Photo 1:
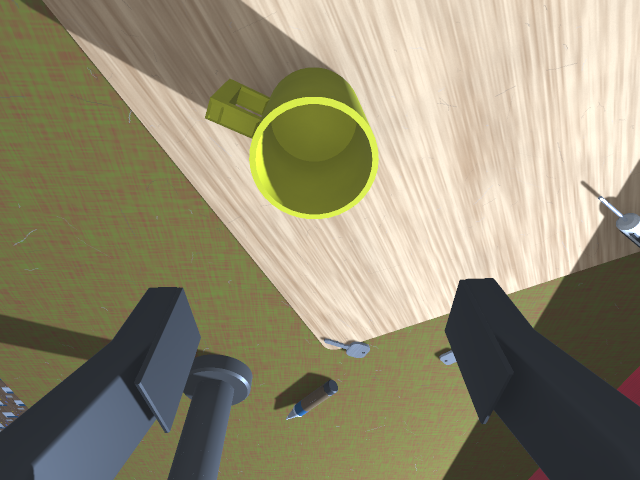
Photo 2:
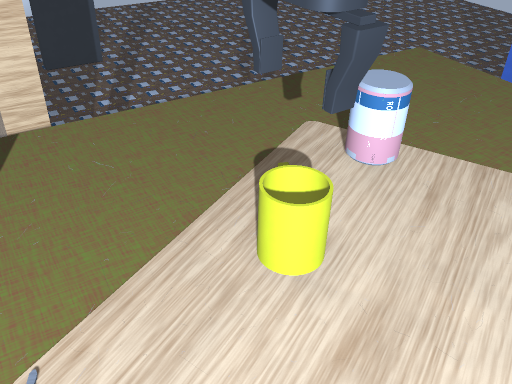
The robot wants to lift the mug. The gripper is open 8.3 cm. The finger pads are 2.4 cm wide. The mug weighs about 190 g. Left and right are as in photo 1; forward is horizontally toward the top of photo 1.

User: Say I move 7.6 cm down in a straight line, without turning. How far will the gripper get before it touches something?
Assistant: All the way
